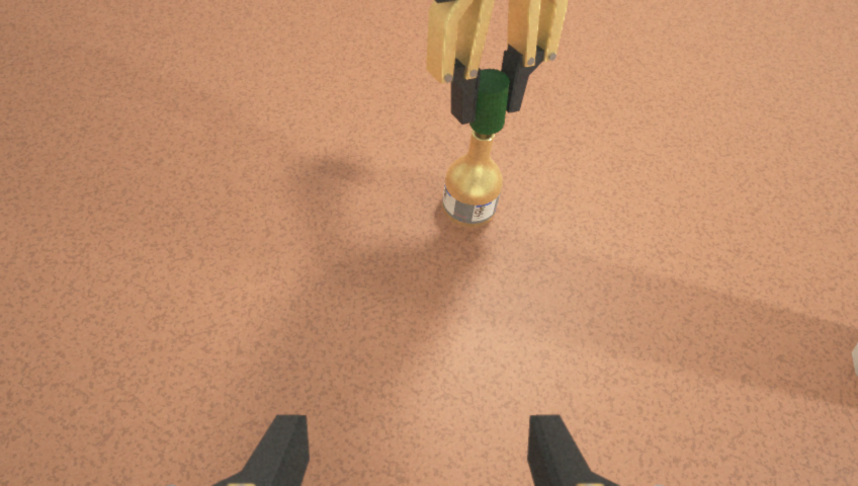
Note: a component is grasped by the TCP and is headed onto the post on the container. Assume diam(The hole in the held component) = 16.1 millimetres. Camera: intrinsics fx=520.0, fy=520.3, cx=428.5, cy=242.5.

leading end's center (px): (486, 122)
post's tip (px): (483, 132)
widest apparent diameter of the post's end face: 23 px
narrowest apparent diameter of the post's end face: 16 px
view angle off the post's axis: 49°
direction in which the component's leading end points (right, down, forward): [0.04, 0.56, 0.83]
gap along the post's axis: 0.0106 m
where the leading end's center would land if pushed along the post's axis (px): (484, 135)
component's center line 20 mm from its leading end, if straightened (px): (492, 96)

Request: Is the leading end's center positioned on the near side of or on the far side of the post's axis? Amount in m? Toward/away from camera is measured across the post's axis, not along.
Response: 0.0023 m to the near side

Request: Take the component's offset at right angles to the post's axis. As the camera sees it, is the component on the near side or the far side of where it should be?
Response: the near side

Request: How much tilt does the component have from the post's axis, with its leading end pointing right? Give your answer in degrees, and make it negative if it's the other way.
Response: +5
